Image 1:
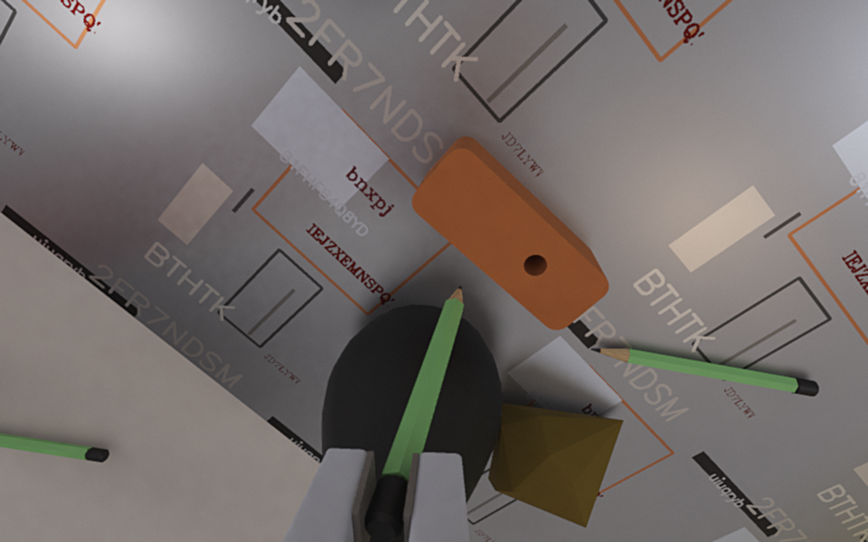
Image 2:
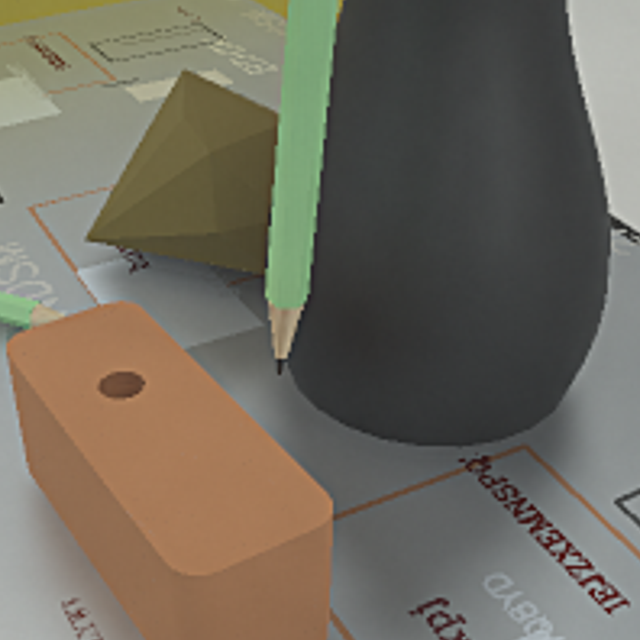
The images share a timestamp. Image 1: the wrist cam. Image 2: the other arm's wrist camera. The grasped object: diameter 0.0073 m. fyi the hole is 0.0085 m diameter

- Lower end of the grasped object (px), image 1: [460, 286]
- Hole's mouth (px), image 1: [535, 265]
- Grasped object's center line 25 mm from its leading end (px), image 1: [450, 319]
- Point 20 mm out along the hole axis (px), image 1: [540, 289]
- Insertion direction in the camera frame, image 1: [0.09, -0.40, 0.91]
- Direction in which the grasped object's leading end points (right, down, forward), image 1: [0.17, -0.40, 0.90]
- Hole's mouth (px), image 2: [121, 384]
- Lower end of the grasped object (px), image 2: [279, 374]
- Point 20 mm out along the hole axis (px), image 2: [111, 291]
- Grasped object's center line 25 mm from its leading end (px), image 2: [290, 255]
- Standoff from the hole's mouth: 1.3 mm
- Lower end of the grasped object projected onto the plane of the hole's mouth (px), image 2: [279, 379]
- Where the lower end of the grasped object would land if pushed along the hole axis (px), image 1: [460, 285]
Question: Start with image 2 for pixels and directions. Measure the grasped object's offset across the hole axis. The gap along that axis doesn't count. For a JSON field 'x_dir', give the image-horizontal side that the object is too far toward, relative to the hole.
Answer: right
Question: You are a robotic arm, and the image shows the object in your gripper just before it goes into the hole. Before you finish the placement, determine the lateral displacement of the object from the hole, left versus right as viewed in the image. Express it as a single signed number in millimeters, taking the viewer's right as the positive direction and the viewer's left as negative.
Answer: +28.7 mm
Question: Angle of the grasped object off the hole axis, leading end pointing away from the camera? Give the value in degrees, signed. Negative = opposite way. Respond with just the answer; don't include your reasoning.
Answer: 1.4
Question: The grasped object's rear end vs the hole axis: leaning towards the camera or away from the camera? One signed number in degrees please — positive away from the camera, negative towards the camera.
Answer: -1.4
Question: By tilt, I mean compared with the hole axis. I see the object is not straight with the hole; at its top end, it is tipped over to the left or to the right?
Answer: It is tipped to the right.
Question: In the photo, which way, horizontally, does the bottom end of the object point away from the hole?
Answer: Left
